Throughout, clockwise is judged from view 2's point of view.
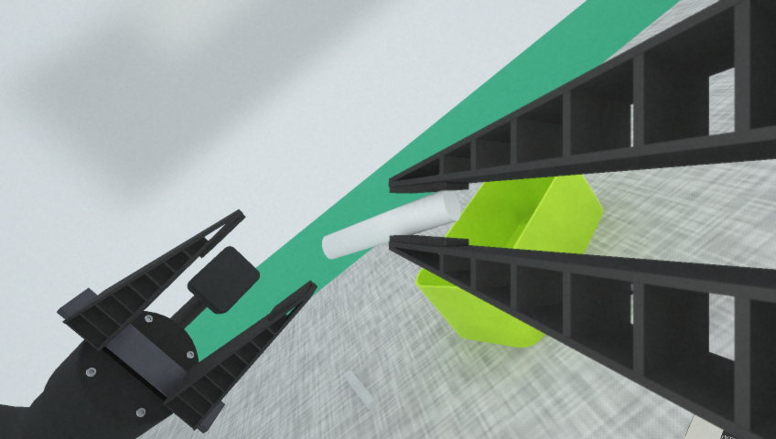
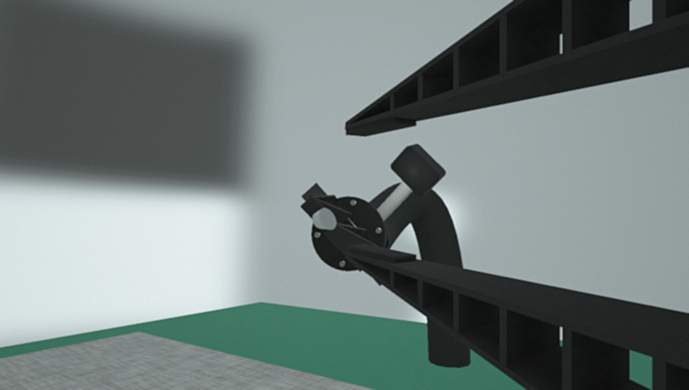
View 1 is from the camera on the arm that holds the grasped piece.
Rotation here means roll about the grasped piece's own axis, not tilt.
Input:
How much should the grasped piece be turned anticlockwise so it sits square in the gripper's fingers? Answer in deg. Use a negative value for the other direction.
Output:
10.7
